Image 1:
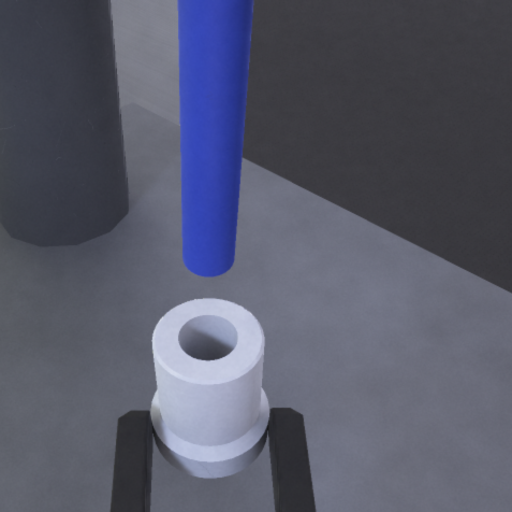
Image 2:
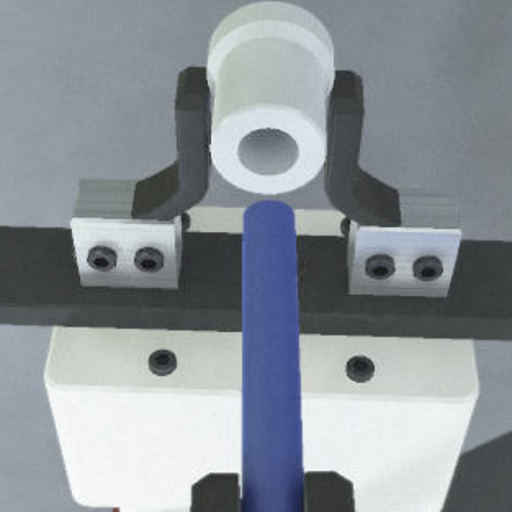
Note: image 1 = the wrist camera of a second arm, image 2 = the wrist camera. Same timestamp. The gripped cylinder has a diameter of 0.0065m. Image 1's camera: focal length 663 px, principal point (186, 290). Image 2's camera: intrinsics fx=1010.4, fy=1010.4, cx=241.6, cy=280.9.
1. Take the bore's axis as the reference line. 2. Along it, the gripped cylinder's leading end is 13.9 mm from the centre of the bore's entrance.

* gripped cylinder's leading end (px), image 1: (208, 256)

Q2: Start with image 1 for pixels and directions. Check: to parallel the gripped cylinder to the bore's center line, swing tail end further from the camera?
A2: yes

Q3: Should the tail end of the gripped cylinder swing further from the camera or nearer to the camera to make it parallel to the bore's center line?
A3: further
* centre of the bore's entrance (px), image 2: (268, 152)
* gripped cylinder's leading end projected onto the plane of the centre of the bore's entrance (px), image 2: (270, 145)
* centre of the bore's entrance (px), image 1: (208, 337)
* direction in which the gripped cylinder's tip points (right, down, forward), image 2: [0.00, -0.81, 0.59]
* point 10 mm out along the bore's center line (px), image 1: (206, 286)
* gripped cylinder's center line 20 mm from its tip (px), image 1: (212, 127)
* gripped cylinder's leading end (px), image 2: (268, 217)
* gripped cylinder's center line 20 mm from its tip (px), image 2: (270, 354)

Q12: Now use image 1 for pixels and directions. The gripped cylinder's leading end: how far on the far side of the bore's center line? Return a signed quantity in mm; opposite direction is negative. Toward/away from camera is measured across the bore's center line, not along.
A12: +1

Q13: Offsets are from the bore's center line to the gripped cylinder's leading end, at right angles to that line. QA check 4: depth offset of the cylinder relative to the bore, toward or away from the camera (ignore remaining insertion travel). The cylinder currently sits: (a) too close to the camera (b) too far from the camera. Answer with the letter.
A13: b
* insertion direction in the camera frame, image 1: [0.04, 0.70, 0.71]
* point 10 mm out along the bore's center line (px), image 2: (266, 203)

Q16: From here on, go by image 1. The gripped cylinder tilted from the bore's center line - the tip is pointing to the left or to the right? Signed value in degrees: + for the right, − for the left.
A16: -2

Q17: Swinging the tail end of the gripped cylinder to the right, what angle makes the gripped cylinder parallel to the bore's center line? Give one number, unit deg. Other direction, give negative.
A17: -2
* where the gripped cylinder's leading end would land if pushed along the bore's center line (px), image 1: (210, 330)
